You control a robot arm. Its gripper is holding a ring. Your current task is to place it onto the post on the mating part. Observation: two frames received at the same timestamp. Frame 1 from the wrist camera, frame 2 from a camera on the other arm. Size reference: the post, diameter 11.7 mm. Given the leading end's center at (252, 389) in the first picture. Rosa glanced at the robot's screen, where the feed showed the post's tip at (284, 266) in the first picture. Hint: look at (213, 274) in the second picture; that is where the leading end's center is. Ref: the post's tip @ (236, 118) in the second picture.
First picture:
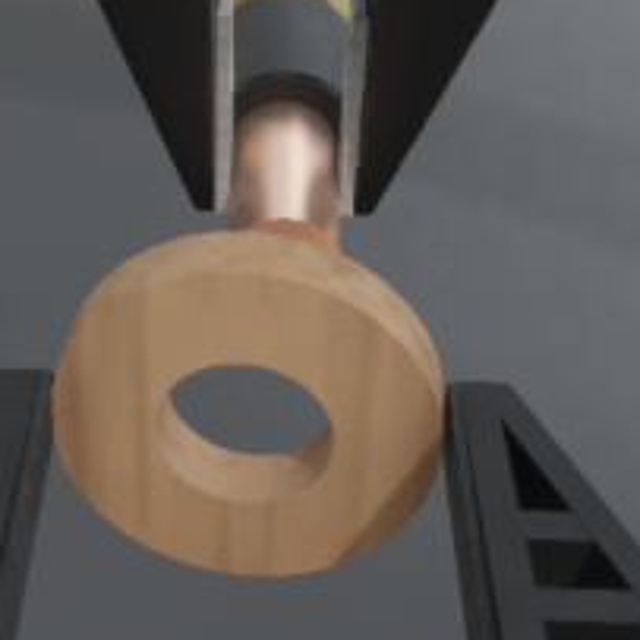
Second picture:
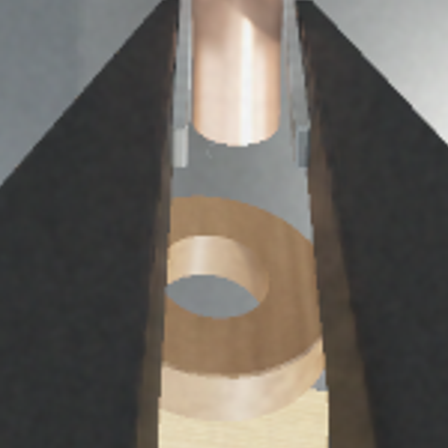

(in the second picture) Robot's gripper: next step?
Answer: Swing the ring's back end 6° to the right, pivoting on its leading end. Shift the ring 2.9 mm to the right and 1.9 mm further from the camera. Then slide it straight on.
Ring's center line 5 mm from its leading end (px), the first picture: (245, 425)
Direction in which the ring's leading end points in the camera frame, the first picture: [0.13, -0.58, 0.81]
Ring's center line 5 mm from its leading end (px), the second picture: (209, 306)
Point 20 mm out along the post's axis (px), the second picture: (234, 252)
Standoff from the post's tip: 21.9 mm
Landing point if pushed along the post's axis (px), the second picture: (214, 126)
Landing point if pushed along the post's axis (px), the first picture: (255, 250)
